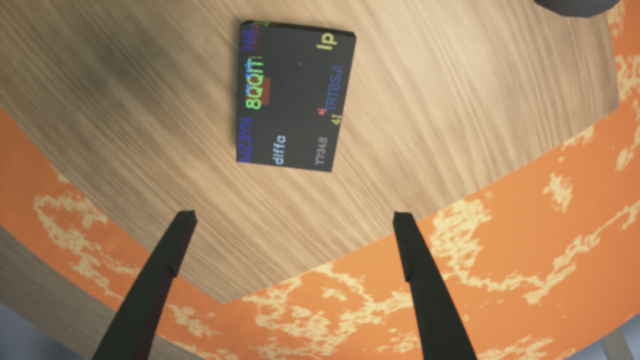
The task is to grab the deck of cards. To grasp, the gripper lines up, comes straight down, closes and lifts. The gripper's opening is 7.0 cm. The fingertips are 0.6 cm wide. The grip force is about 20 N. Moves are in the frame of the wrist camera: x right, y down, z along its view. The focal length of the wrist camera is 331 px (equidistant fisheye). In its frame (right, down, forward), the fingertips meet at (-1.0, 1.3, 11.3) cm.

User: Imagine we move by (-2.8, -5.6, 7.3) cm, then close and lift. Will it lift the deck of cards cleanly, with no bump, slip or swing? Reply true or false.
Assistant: false

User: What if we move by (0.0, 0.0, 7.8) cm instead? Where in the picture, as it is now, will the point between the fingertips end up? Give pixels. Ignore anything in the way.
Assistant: (303, 202)

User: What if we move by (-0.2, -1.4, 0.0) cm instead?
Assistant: (285, 176)

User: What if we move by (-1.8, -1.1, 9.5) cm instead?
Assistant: (276, 182)

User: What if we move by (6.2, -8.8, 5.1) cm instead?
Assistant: (416, 42)
